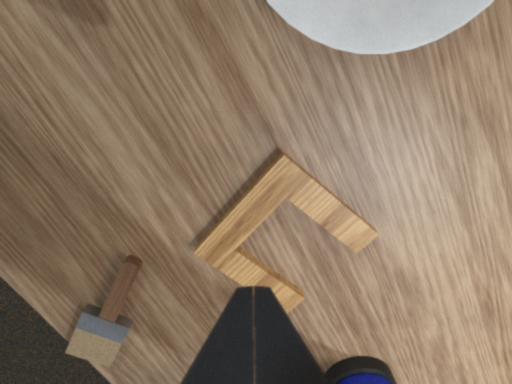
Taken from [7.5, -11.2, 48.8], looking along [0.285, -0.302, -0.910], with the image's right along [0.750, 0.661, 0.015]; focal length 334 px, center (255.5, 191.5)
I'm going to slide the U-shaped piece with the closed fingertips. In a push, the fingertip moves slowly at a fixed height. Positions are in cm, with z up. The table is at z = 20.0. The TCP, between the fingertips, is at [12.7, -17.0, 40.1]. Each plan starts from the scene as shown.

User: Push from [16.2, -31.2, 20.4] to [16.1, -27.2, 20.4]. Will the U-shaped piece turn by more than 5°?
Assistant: Yes.

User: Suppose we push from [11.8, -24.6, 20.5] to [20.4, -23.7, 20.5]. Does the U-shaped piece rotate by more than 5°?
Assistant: Yes

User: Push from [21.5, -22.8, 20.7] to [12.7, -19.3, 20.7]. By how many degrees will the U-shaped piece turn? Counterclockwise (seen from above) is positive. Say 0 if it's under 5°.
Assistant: 0

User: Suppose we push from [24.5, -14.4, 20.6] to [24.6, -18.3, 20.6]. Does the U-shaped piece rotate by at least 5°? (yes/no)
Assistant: yes

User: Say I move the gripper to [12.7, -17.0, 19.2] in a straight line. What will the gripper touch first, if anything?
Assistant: The table

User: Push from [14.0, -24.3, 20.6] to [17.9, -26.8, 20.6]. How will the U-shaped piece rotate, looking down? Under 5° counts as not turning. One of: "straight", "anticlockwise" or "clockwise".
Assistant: anticlockwise

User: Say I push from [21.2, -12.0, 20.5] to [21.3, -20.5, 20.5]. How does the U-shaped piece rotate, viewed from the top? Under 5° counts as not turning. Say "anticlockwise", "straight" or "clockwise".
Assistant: straight

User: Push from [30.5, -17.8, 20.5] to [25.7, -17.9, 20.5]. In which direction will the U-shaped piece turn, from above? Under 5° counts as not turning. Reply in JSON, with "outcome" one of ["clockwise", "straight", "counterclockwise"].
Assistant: {"outcome": "counterclockwise"}

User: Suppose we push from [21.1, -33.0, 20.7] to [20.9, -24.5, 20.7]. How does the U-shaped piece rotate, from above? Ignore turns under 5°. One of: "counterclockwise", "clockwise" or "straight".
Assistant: straight

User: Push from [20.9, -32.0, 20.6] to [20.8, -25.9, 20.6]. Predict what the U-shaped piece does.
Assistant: It slides along with almost no turn.

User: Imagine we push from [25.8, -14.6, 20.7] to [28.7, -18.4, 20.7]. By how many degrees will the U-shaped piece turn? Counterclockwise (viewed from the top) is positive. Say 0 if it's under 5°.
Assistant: -17

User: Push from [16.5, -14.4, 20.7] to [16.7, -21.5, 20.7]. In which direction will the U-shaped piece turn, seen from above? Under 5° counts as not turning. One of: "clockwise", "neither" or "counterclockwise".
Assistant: counterclockwise

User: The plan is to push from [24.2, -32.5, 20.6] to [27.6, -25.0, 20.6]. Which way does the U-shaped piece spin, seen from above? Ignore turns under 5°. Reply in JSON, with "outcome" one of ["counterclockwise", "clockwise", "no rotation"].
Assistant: {"outcome": "counterclockwise"}

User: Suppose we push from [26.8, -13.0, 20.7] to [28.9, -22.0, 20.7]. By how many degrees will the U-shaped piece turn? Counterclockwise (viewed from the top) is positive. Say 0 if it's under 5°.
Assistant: -31
